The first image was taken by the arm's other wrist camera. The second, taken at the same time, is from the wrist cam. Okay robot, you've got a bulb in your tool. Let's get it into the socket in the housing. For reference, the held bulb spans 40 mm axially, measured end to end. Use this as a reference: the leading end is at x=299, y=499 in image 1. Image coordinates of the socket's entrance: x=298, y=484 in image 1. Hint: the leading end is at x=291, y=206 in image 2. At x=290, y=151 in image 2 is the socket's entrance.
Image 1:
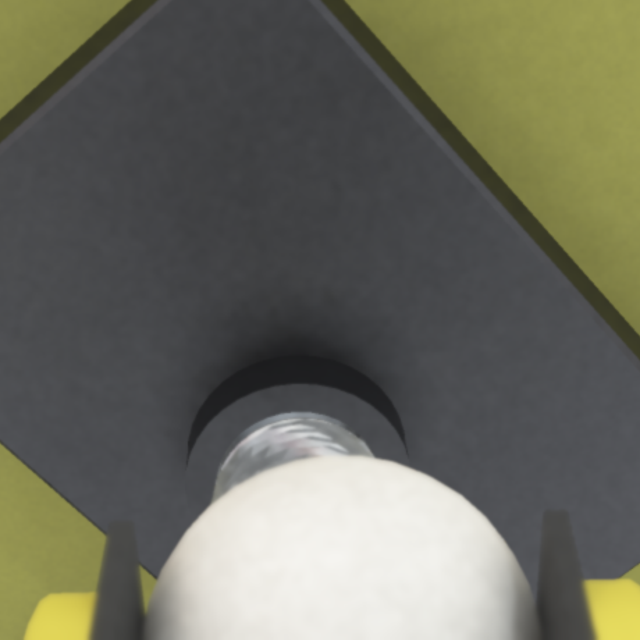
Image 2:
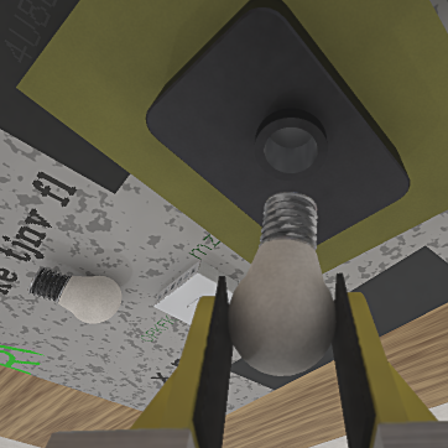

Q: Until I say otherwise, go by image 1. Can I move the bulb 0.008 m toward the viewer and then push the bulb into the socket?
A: Not yet. That move goes the wrong way. Tilt the bulb's rear end 4 degrees to the left and 14 degrees away from the viewer, pivoting on its leading end. Shift the bulb 0.008 m away from the viewer. Then slide it straight in.
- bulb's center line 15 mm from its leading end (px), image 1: x=318, y=570
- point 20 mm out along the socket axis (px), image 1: x=305, y=625
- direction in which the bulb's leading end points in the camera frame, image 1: [-0.12, -0.13, 0.98]
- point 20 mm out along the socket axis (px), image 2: x=290, y=196
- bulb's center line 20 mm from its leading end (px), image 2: x=285, y=278
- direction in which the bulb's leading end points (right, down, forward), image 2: [0.08, -0.80, 0.59]
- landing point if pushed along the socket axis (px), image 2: x=291, y=174
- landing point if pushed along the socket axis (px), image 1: x=294, y=408
